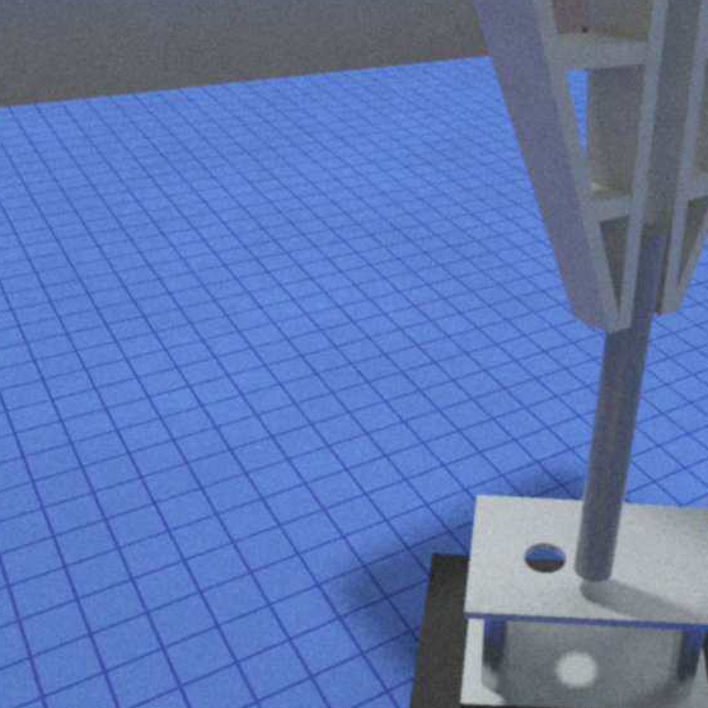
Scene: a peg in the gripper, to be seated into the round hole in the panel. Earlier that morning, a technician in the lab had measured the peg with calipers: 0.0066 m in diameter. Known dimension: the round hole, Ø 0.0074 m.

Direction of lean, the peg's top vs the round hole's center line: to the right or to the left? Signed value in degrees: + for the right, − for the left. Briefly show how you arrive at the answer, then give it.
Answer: Tip at (593, 568)
50 mm back along its center line: (632, 299)
If it were straight, that would be at (627, 309)
The difference has a component of 5.0 px to the right
At about 7.0 px/mm, that's 5.0 / 7.0 = 0.7 mm
Its top leans asin(0.7 / 50) = 1° that way, so its tip points to the left
=> 1
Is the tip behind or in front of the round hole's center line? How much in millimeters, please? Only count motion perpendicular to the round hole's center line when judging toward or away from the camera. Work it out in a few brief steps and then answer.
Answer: Tip at (593, 568), round hole at (545, 557)
Gap along the axis ≈ 3.8 mm
Pushed straight in, it lands at (591, 585)
Its miss has a component of 21.7 px toward the viewer
Scale that way ≈ 4.23 px/mm
Offset = 21.7 / 4.23 = 5.1 mm
=> In front, 5.1 mm
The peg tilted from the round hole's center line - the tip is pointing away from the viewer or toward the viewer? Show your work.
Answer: Tip at (593, 568)
50 mm back along its center line: (632, 299)
If it were straight, that would be at (627, 309)
The difference has a component of 11.0 px away from the viewer
At about 3.37 px/mm, that's 11.0 / 3.37 = 3.3 mm
Its top leans asin(3.3 / 50) = 4° that way, so its tip points toward the viewer
=> Toward
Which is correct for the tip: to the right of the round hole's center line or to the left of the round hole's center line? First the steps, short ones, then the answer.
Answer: Tip at (593, 568), round hole at (545, 557)
Gap along the axis ≈ 3.8 mm
Pushed straight in, it lands at (591, 585)
Its miss has a component of 48.7 px to the right
Scale that way ≈ 5.84 px/mm
Offset = 48.7 / 5.84 = 8.3 mm
=> Right
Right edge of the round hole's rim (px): (566, 560)
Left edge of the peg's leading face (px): (573, 566)
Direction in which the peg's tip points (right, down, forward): [-0.10, 0.89, 0.44]
